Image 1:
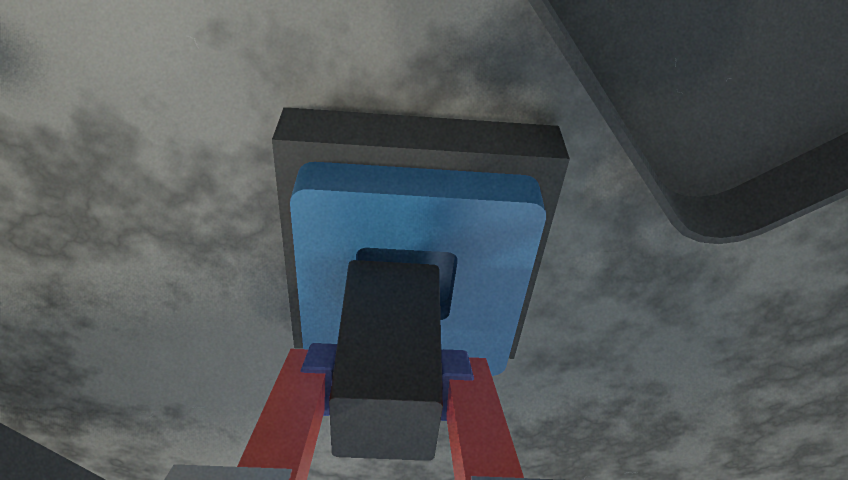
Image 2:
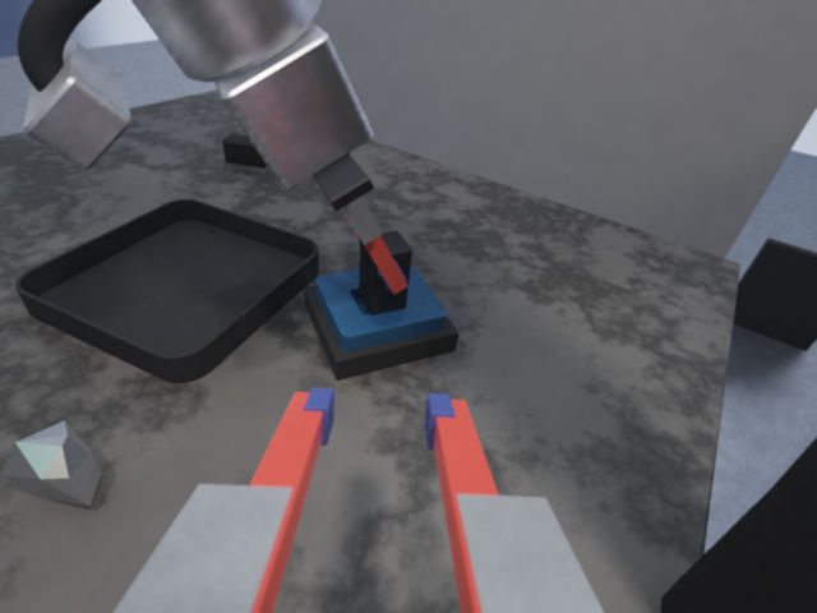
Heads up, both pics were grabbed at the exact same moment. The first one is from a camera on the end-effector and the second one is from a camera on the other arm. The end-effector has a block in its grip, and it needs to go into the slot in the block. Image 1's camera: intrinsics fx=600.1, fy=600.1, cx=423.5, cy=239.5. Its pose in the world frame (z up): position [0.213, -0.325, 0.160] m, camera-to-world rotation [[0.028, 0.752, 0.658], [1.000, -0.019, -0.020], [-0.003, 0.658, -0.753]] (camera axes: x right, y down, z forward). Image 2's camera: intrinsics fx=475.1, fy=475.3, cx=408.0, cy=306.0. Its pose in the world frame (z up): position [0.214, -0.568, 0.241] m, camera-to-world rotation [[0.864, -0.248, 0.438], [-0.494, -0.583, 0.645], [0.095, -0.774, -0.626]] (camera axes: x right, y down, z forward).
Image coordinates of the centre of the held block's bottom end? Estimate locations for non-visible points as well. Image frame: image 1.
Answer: [392, 293]

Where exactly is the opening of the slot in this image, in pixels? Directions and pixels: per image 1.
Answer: [404, 286]

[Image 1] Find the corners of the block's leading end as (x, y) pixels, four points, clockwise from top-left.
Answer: [348, 259], [439, 264], [432, 324], [348, 320]

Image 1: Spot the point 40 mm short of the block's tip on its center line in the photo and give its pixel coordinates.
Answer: [386, 405]

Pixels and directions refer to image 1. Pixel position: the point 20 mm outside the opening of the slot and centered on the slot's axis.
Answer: [403, 337]

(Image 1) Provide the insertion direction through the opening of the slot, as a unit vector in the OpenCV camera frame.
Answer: [0.00, -0.66, 0.75]

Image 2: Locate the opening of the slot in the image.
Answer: [375, 298]

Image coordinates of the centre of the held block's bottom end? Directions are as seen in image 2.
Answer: [382, 300]

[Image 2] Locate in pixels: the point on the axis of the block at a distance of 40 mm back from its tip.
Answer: [385, 252]

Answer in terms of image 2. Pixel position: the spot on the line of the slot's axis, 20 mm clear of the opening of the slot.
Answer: [377, 275]

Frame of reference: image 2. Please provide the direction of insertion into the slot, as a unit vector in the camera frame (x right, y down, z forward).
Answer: [-0.10, 0.77, 0.63]

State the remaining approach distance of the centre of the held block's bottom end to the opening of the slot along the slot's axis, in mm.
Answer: 0 mm

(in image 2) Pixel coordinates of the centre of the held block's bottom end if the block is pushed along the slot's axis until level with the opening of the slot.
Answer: [382, 300]

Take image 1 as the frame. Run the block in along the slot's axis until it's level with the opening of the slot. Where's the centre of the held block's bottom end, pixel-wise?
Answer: [392, 293]

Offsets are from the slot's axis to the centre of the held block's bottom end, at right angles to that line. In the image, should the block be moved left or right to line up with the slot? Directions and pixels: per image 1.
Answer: Right

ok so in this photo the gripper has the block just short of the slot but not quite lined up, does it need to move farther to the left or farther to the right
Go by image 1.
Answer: farther to the right

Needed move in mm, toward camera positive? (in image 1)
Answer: 3 mm

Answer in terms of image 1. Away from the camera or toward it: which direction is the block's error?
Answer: Away from the camera.

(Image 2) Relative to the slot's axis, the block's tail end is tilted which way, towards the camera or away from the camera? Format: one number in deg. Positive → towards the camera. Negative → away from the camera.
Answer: 0
